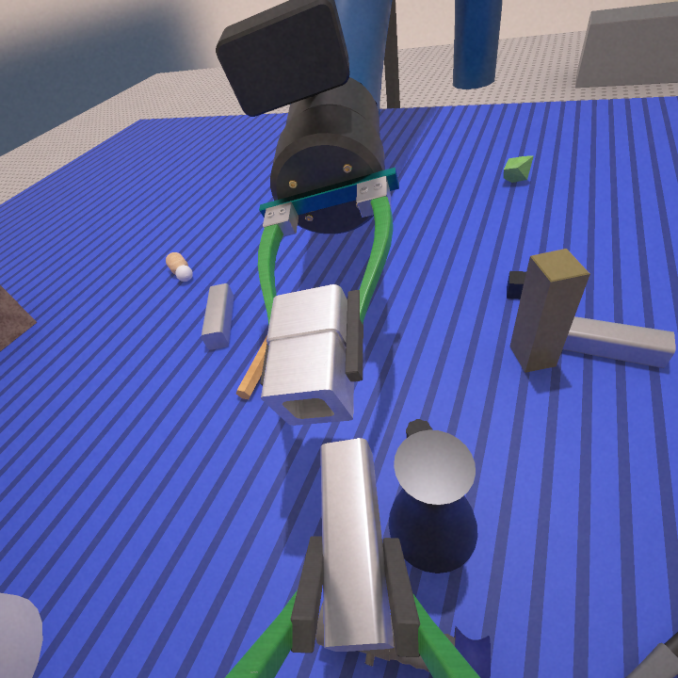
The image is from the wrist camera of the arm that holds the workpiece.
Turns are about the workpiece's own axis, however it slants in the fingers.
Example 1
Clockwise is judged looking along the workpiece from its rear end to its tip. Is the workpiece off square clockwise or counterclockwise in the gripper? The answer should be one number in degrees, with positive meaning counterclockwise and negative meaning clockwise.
+12
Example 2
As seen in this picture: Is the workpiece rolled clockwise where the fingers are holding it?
no
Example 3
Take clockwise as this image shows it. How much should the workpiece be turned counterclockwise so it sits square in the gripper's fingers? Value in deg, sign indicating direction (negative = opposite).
-12
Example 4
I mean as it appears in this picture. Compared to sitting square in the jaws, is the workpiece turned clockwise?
no
